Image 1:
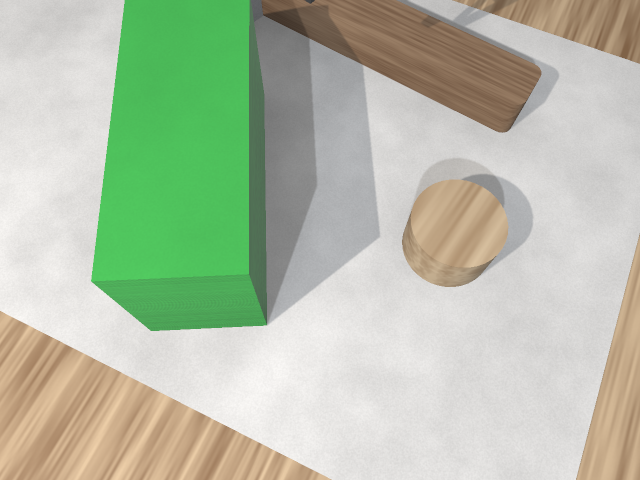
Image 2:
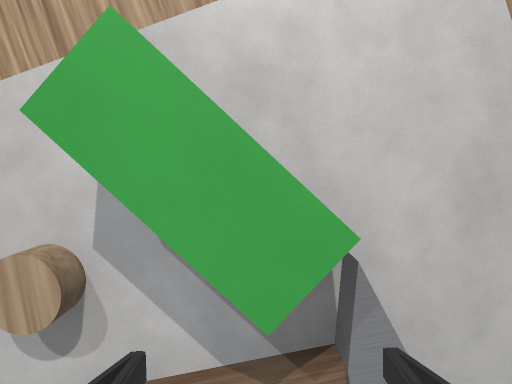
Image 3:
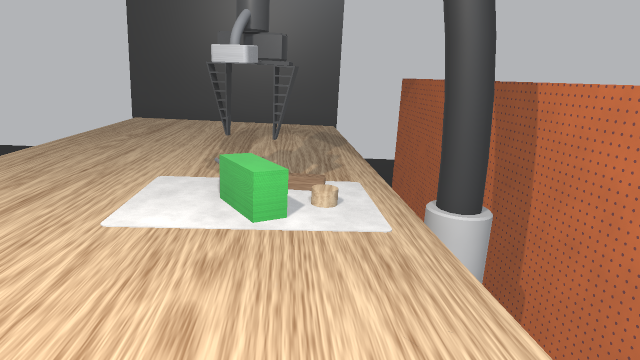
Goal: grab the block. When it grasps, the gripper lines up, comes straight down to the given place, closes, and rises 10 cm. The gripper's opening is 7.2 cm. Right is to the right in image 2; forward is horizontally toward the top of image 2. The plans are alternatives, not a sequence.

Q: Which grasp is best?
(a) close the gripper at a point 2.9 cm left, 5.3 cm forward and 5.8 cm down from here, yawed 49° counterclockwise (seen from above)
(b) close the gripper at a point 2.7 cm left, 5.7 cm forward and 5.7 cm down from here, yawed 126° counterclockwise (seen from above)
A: (a)

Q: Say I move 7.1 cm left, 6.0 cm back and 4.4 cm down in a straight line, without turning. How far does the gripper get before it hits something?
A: All the way

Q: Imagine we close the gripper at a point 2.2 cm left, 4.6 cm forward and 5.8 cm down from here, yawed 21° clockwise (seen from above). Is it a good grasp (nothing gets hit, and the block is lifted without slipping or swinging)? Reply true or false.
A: false
